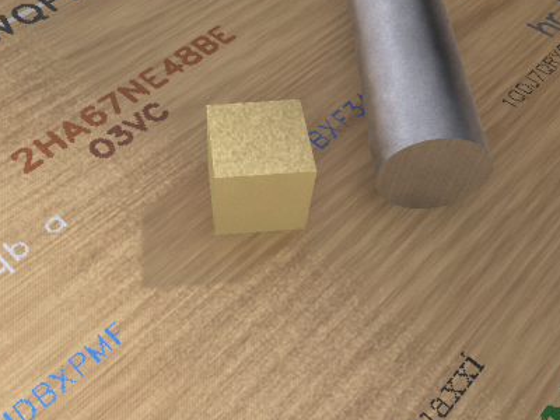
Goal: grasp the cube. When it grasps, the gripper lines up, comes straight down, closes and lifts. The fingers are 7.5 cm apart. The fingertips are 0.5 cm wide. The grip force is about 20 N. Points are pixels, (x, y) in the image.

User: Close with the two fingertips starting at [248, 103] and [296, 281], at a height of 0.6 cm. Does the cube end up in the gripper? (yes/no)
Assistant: yes
